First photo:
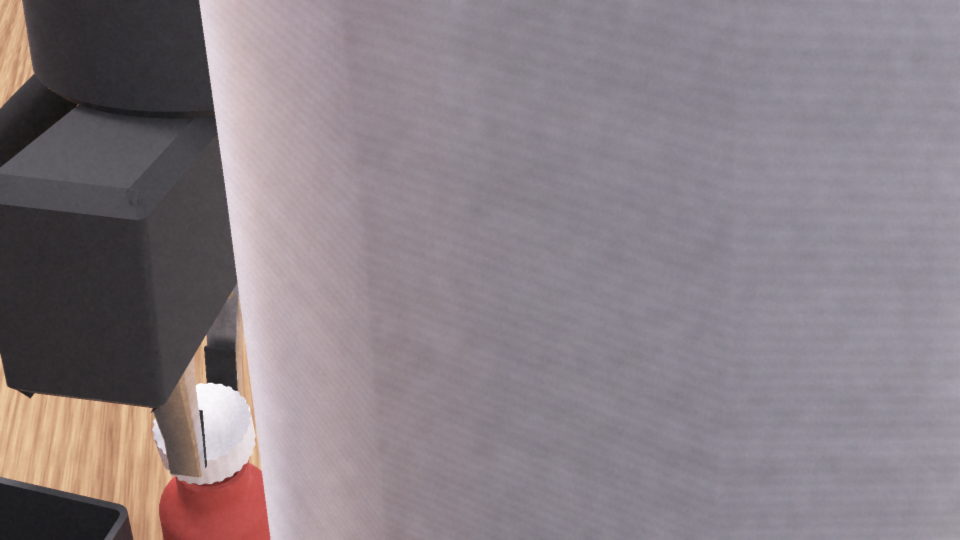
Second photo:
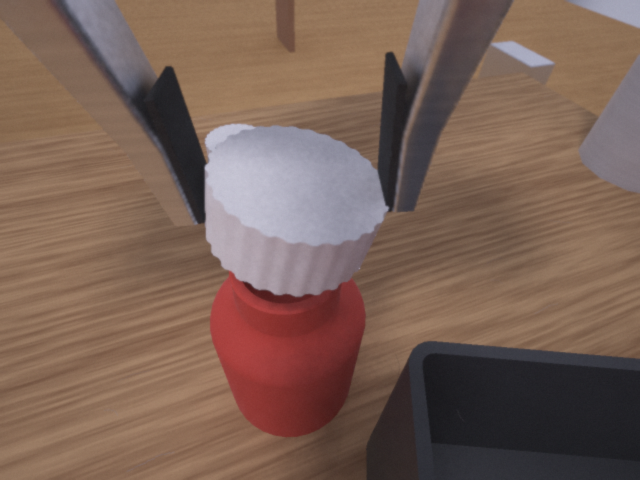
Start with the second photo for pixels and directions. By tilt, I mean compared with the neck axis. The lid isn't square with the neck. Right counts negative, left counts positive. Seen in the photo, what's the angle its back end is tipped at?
-10.9°
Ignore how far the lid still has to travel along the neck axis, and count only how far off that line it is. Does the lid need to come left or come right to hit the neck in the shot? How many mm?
Left, 1 mm
